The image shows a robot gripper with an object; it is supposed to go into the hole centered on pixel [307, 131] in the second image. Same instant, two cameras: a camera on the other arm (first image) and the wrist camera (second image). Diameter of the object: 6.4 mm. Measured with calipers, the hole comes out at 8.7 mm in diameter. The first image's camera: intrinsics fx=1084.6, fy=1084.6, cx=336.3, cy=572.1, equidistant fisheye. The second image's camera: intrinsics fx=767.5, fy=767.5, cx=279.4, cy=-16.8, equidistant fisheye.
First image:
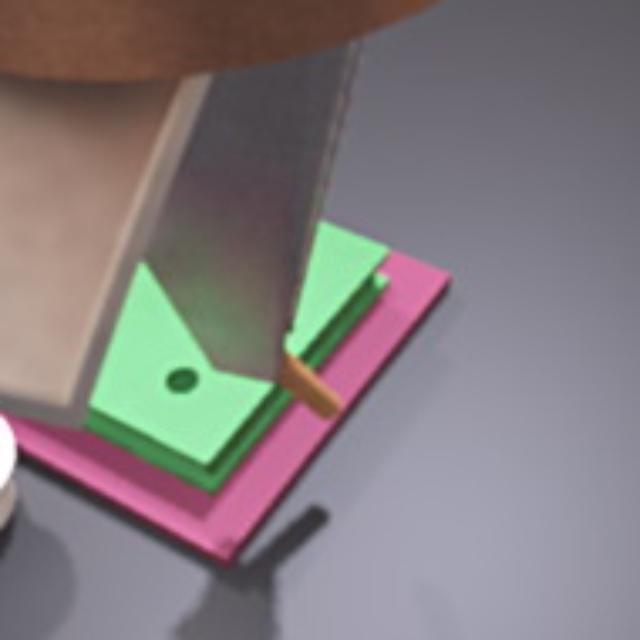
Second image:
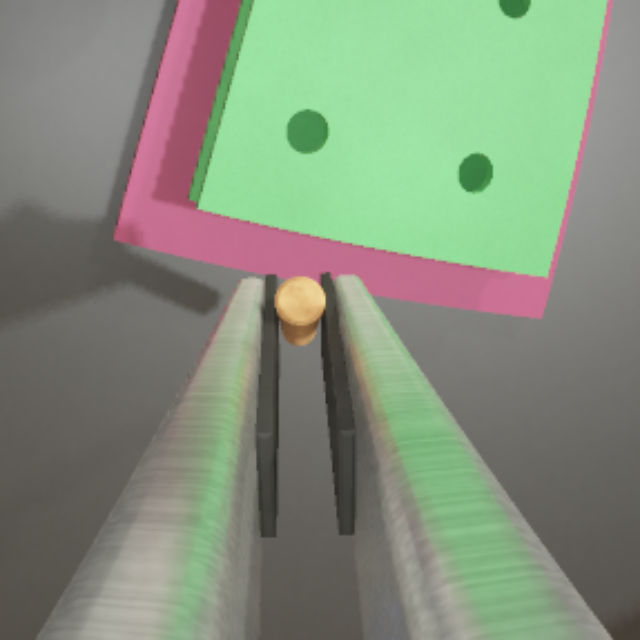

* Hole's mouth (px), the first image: (182, 380)
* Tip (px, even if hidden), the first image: (330, 408)
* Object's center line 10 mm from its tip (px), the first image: (308, 388)
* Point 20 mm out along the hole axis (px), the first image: (170, 323)
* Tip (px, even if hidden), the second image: (298, 329)
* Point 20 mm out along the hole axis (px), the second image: (342, 139)
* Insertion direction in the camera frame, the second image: [-0.26, 0.12, 0.96]
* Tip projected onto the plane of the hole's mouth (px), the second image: (290, 321)
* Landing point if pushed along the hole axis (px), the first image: (331, 424)
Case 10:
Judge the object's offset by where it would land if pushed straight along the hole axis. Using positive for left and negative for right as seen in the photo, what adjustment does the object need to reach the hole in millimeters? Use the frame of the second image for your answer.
-3 mm
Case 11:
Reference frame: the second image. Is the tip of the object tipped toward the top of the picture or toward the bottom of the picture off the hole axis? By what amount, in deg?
23° down
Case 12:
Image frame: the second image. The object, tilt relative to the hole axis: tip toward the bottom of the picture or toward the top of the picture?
Down
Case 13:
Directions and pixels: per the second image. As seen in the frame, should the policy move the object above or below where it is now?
Above
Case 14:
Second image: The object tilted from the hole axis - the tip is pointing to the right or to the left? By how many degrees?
15° right
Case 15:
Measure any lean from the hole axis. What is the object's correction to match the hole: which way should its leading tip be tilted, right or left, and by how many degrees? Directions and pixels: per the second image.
Left, 15 degrees
